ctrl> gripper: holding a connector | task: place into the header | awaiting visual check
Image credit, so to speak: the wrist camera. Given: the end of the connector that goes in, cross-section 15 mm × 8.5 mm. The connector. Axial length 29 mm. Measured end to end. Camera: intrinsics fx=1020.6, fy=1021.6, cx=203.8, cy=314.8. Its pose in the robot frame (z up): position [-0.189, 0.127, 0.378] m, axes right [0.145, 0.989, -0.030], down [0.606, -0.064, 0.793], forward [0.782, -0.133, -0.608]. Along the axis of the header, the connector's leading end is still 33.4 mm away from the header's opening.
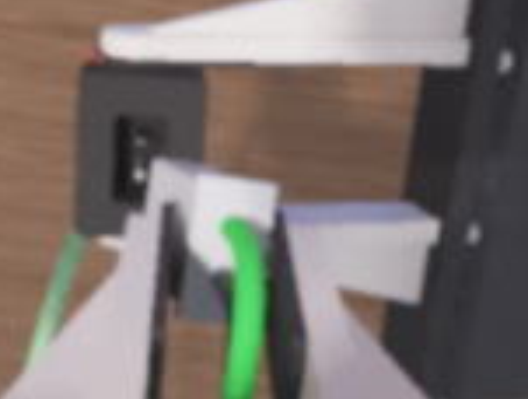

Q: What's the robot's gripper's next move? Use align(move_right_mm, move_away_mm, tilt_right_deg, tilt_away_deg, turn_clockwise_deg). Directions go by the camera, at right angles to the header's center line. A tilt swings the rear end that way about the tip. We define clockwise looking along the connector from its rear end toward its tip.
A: align(-5.1, 1.0, -10, 9, -6)
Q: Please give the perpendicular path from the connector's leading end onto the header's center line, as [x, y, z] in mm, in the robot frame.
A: [0.1, -5.1, 1.0]
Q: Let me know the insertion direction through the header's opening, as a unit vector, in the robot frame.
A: [0.46, -0.15, -0.87]
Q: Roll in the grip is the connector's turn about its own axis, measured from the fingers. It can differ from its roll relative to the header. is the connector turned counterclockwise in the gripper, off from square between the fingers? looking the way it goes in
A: no
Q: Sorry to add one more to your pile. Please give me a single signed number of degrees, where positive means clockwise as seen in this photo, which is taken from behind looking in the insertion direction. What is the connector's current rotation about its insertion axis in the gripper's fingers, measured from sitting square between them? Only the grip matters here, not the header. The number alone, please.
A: 5
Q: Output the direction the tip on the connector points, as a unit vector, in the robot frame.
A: [0.56, -0.34, -0.76]
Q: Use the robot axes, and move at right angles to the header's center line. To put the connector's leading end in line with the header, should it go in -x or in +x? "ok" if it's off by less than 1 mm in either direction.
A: ok
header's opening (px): (139, 160)
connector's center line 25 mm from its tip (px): (219, 247)
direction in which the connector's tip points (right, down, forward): [-0.23, -0.24, 0.94]
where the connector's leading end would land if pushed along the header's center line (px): (169, 153)
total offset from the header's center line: 5.2 mm
